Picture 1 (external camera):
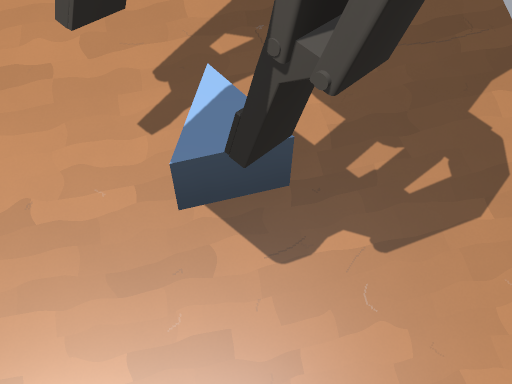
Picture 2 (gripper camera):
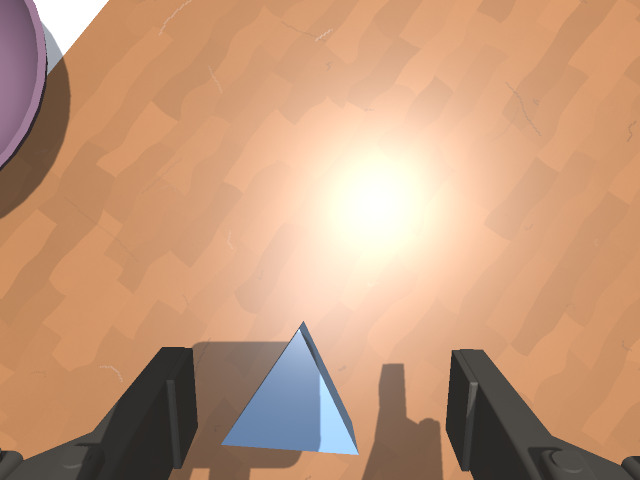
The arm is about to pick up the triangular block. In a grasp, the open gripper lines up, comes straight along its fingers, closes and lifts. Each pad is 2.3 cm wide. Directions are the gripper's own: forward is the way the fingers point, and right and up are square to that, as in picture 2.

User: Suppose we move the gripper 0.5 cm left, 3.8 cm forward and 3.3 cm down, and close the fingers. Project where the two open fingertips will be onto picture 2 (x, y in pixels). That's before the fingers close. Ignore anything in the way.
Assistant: (215, 410) and (400, 411)

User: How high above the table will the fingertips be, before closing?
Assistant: 2.1 cm

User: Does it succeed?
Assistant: Yes.

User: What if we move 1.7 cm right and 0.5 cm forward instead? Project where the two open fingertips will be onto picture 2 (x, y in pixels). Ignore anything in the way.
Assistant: (264, 378) and (507, 380)

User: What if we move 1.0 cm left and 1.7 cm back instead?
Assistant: (132, 427) and (421, 430)
